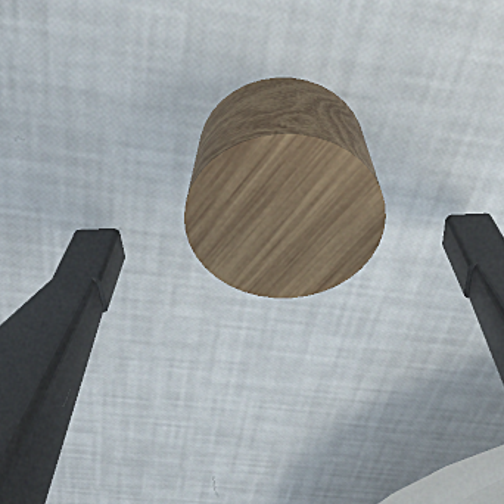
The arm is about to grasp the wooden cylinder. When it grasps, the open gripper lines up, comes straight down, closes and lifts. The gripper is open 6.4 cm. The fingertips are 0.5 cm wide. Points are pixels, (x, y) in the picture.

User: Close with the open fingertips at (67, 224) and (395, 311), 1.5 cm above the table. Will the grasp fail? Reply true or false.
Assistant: true
